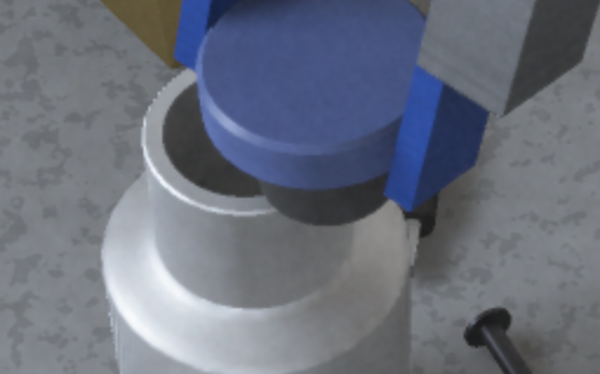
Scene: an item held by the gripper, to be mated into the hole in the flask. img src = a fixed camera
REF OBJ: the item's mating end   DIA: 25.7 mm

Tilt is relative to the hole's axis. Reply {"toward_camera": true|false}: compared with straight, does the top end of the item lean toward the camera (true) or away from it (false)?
{"toward_camera": false}
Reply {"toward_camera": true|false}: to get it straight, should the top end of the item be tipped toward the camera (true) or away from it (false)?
{"toward_camera": true}
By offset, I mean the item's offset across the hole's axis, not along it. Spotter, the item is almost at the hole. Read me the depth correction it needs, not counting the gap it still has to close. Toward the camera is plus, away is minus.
-10.7 mm
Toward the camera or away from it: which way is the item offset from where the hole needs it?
Toward
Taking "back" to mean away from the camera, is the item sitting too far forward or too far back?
too far forward
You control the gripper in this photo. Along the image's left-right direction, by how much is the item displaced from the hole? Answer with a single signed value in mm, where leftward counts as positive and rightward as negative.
-12.6 mm
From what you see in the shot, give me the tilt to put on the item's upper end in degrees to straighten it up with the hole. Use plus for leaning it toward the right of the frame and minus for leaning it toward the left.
2.8°
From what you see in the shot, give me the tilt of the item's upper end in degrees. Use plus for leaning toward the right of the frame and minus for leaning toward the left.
-2.8°
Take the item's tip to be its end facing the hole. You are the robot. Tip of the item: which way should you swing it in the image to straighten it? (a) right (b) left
b
